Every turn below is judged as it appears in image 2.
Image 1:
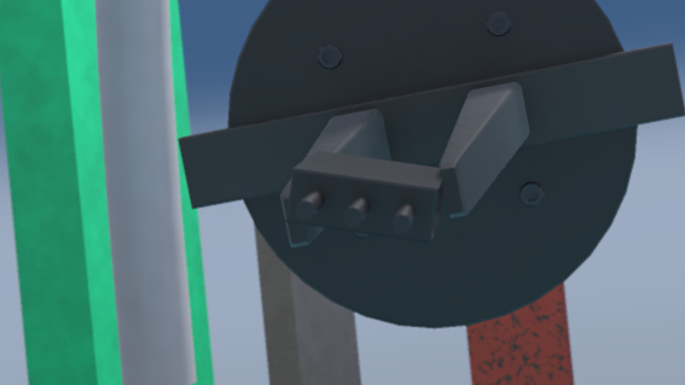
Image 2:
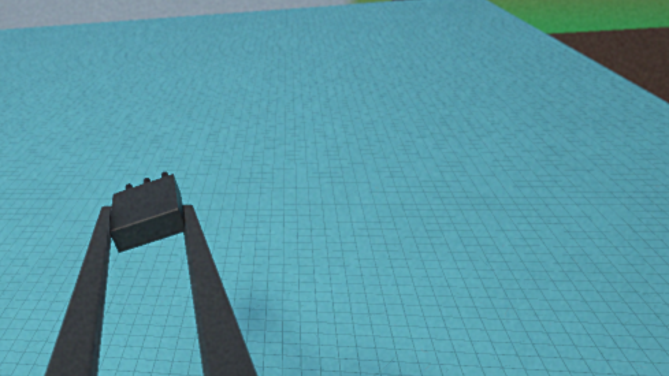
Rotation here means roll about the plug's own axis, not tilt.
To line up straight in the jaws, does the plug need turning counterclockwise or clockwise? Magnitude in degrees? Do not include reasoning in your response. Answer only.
Clockwise, 18.9°

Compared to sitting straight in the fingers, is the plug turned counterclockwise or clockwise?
Counterclockwise
